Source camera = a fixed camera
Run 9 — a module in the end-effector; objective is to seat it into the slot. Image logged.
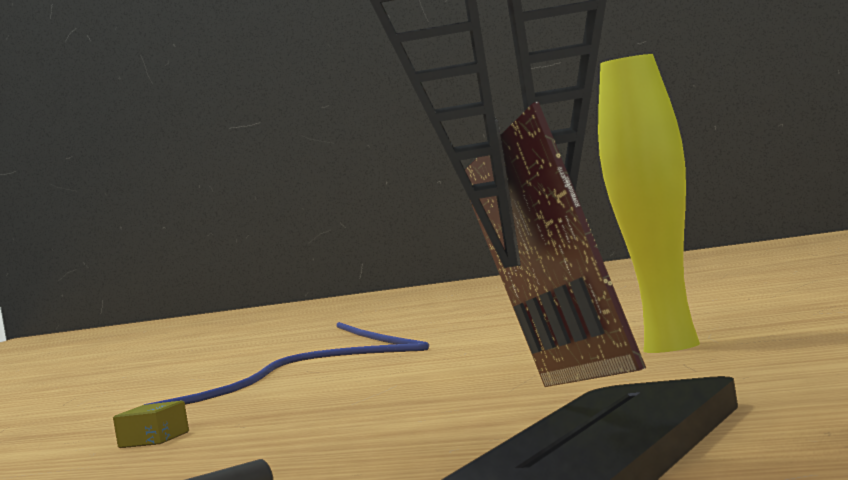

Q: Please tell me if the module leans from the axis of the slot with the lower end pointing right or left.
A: Right
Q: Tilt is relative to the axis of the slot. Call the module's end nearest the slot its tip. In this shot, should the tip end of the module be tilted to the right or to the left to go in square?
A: It should be tilted to the left.
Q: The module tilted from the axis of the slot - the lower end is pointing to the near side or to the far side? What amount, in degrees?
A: Near side, 5.1°
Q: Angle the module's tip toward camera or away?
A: away
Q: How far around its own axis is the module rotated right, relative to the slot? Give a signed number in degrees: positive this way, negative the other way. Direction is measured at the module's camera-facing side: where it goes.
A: +38.6
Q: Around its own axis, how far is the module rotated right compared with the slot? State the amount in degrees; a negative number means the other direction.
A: +38.6
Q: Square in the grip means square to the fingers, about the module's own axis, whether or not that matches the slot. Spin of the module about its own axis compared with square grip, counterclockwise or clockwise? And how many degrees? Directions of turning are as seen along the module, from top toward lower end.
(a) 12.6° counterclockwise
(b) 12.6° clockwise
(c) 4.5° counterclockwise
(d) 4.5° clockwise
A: a
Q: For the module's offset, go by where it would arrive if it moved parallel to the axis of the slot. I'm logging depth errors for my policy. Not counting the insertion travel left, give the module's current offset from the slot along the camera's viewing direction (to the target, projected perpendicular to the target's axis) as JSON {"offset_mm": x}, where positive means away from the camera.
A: {"offset_mm": 2.2}
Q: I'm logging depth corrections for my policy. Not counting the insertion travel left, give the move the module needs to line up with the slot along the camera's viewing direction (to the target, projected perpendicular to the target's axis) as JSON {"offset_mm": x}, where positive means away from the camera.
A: {"offset_mm": -2.2}
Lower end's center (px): (589, 378)
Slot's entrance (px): (583, 426)
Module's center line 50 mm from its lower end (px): (514, 192)
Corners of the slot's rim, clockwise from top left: (518, 466), (628, 394), (636, 393), (529, 465)
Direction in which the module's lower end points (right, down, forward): [0.37, 0.93, -0.07]
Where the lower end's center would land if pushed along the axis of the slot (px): (596, 422)
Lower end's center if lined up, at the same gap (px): (576, 382)
